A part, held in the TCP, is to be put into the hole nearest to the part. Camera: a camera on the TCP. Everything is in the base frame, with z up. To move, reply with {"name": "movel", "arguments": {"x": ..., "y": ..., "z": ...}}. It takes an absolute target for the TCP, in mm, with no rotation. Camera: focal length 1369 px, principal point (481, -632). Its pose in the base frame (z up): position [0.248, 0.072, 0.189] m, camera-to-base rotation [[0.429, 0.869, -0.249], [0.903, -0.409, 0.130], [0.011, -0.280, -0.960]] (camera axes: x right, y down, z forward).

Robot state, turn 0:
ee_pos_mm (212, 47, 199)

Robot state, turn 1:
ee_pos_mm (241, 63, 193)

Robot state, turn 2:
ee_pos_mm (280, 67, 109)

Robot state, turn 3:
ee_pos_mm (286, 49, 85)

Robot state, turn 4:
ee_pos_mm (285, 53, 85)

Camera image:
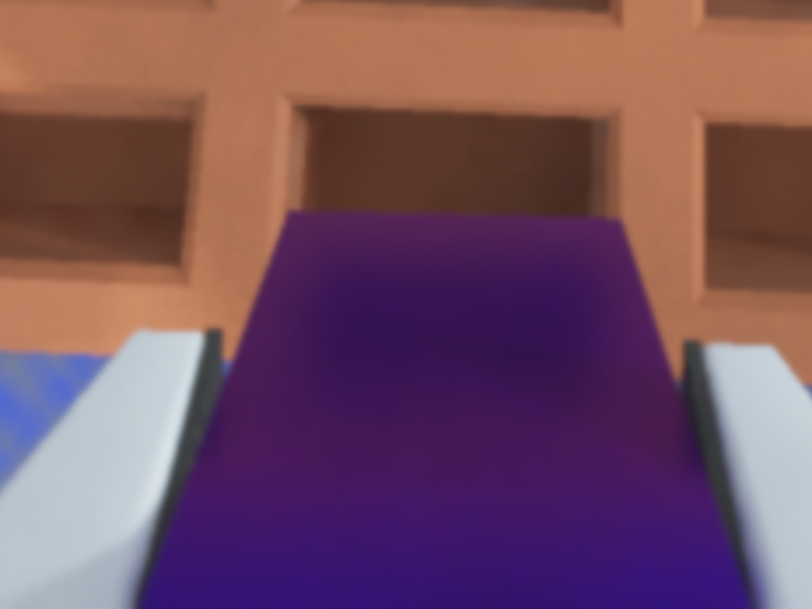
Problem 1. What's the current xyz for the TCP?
(285, 53, 85)

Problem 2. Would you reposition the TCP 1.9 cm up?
{"name": "movel", "arguments": {"x": 285, "y": 53, "z": 104}}

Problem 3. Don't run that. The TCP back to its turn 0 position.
{"name": "movel", "arguments": {"x": 212, "y": 47, "z": 199}}
